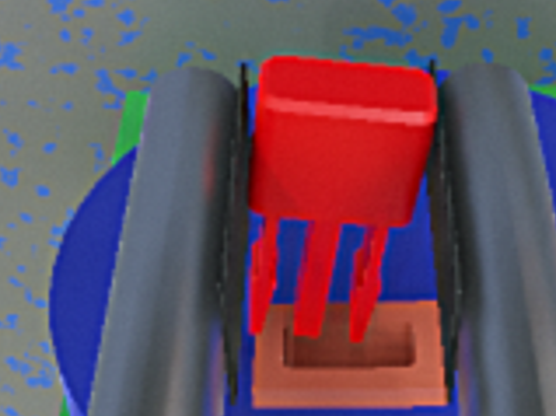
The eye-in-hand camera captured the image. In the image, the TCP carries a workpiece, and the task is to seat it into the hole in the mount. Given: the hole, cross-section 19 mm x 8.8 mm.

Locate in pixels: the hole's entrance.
x=349, y=345

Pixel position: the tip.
x=306, y=318

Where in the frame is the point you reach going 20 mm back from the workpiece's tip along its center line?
x=324, y=223

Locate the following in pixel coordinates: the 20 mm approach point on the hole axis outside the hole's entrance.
x=349, y=248

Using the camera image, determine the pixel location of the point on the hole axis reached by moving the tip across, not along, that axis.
x=349, y=338

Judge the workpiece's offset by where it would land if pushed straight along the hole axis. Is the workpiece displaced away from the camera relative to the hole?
Yes

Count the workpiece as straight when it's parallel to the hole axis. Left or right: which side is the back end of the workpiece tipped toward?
Right

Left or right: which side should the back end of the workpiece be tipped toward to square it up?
Left

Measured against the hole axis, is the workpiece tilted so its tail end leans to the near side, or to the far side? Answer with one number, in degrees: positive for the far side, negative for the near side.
-1

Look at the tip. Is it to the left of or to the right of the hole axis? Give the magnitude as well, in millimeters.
6 mm left

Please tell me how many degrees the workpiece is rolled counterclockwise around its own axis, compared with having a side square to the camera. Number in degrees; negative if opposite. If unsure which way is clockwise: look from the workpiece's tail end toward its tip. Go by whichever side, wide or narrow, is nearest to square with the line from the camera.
7
